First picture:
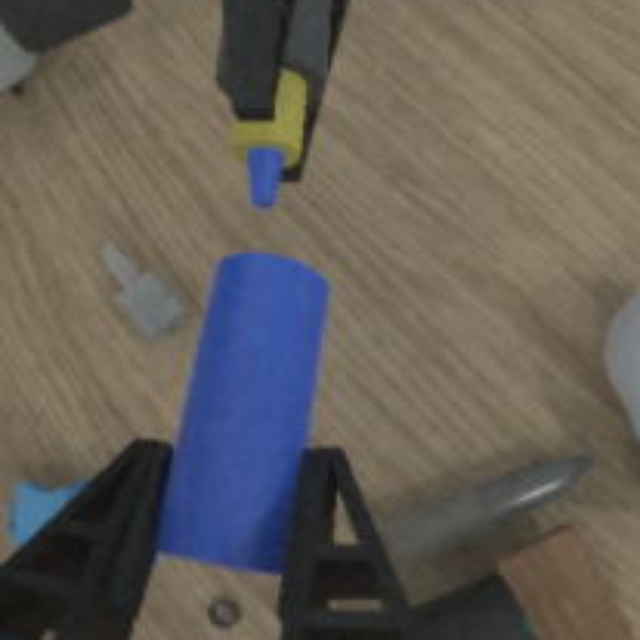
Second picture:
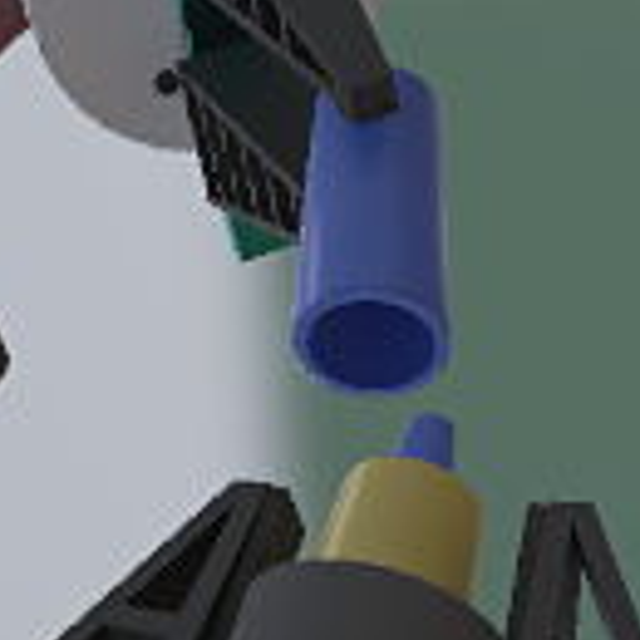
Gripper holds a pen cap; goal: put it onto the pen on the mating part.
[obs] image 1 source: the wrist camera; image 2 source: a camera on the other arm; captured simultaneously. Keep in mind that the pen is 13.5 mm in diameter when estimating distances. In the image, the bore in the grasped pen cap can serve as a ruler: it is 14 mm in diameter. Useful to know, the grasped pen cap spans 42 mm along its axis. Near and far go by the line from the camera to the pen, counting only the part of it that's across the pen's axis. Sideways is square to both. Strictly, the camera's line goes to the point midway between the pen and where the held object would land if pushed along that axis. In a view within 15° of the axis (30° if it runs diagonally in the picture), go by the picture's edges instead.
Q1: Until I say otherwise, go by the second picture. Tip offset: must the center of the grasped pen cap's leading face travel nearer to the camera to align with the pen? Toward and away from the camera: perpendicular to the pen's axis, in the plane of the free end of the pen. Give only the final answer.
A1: Yes
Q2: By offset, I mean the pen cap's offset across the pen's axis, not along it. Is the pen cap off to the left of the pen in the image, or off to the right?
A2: It's off to the left.
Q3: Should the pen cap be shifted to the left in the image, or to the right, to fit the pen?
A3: It should be shifted to the right.
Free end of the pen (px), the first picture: [262, 204]
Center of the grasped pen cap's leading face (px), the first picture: [273, 280]
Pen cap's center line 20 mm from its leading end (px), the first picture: [248, 408]
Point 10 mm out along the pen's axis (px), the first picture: [260, 261]
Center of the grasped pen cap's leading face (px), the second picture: [371, 347]
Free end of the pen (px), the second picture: [434, 428]
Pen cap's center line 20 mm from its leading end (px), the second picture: [373, 224]
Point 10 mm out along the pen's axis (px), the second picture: [454, 356]
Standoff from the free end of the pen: 16.1 mm
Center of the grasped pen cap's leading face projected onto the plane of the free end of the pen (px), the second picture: [331, 456]
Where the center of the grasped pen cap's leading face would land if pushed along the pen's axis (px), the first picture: [277, 178]
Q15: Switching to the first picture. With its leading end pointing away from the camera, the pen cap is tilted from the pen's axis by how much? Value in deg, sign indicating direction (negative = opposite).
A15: +11
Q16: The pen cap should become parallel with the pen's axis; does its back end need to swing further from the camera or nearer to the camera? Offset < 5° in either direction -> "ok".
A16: Further
